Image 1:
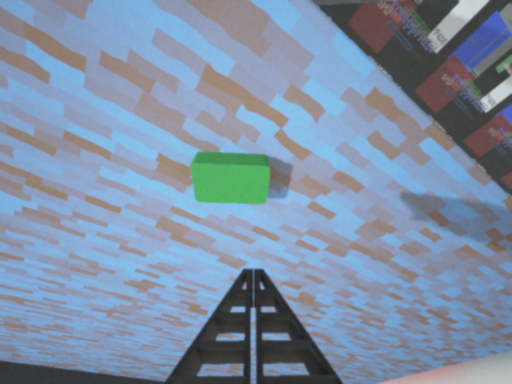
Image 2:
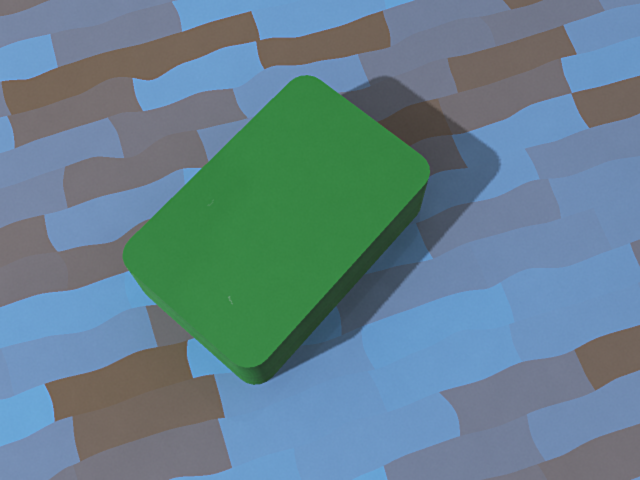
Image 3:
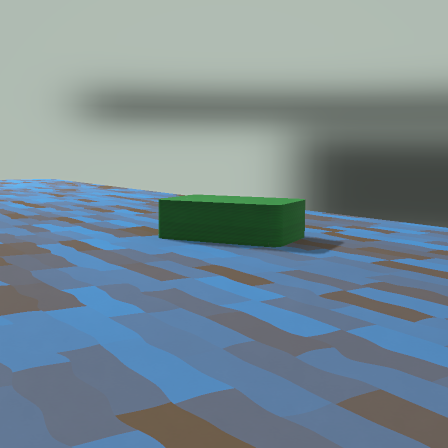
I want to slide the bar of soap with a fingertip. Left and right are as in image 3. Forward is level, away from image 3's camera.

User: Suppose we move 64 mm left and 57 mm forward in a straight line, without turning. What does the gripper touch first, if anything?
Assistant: Nothing
